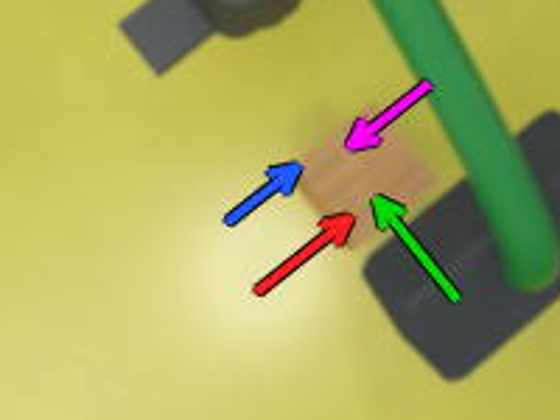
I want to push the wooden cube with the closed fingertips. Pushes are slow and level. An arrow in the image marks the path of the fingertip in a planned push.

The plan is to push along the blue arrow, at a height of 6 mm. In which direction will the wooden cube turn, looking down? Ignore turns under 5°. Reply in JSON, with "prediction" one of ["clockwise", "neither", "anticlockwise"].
{"prediction": "clockwise"}
